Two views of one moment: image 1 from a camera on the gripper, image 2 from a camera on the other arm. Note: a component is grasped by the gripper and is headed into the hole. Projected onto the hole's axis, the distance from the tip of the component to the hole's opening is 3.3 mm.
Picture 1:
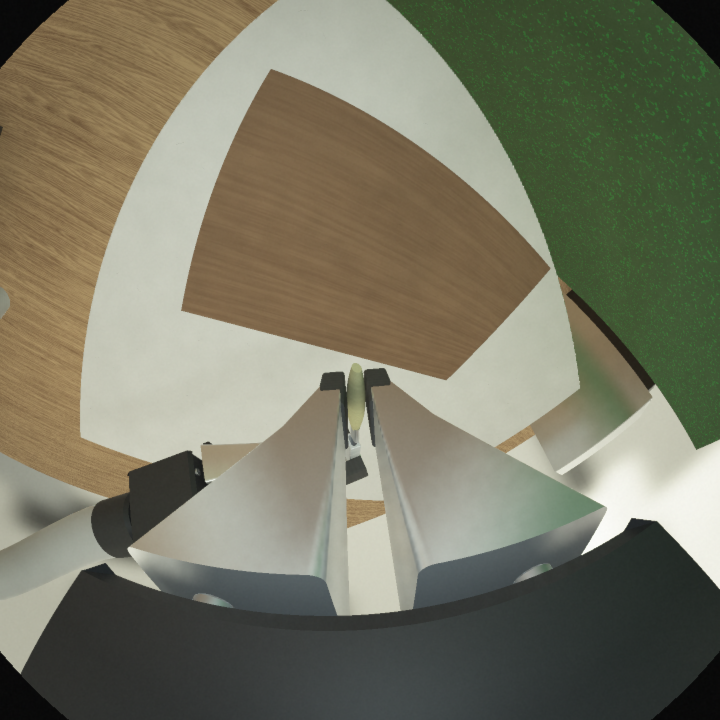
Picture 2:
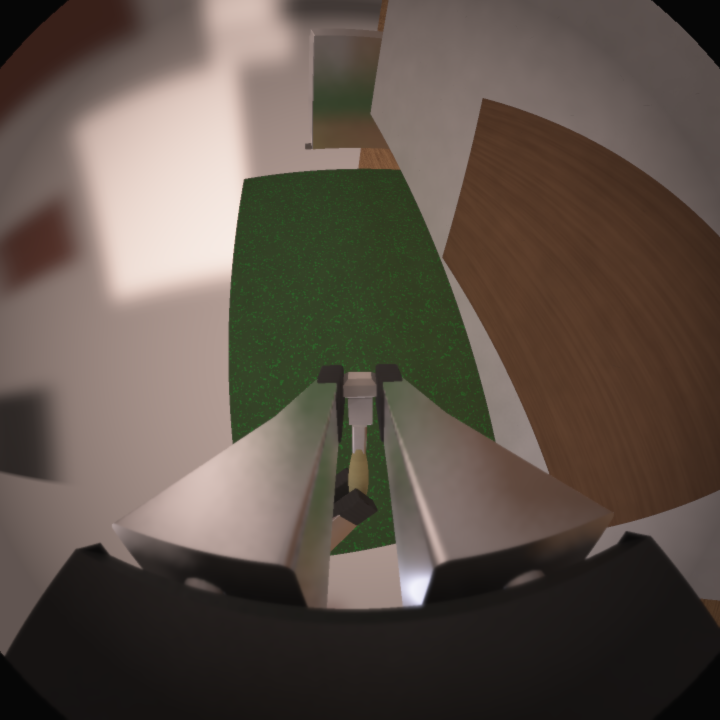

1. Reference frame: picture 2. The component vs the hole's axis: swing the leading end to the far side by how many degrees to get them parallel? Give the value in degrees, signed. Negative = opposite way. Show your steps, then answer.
Leading end at (359, 425)
30 mm back along its center line: (358, 470)
If it were straight, that would be at (360, 467)
The difference has a component of 2.4 px to the near side
At about 1.43 px/mm, that's 2.4 / 1.43 = 1.7 mm
Its rear end leans asin(1.7 / 30) = 3° that way, so its leading end points to the far side
Answer: -3

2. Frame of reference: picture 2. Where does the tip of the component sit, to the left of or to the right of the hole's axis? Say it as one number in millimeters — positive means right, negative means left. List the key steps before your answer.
Leading end at (359, 425), hole at (360, 421)
Gap along the axis ≈ 3.3 mm
Pushed straight in, it lands at (359, 419)
Its miss has a component of 1.1 px left
Scale that way ≈ 2.23 px/mm
Offset = 1.1 / 2.23 = 0.5 mm
Answer: -0.5

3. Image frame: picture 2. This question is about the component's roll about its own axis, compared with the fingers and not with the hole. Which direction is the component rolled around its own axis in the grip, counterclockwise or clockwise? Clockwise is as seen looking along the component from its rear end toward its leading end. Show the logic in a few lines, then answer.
Across its leading end, its midline runs from (352, 424) to (367, 425)
Square in the fingers, that would run from (352, 426) to (366, 423)
So it's rolled about 23° counterclockwise
Answer: Counterclockwise

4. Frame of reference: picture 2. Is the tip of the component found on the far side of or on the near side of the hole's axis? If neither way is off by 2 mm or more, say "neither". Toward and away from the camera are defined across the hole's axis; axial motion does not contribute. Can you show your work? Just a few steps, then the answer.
Picture 2: leading end at (359, 425), hole at (360, 421)
Picture 1: leading end at (354, 437), hole at (352, 440)
Let g be the gap along the axis, d the offset away from picture 2's camera, and s the offset to the right in picture 2
s ≈ -0.5 mm
In picture 2 it looks 1.9 mm out along the axis: 0.77 g - 0.64 d = 1.9
In picture 1 it looks 1.1 mm across the axis (right is positive): 0.89 d - 0.45 s = 1.1
Solving: g = 3.3 mm, d = 1.0 mm
Answer: neither
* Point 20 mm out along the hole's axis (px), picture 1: (354, 423)
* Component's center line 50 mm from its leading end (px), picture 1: (356, 389)
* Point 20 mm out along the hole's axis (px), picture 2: (361, 451)
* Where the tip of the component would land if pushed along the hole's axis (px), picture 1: (354, 440)

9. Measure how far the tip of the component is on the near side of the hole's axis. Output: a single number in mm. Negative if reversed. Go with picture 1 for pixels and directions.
0.0
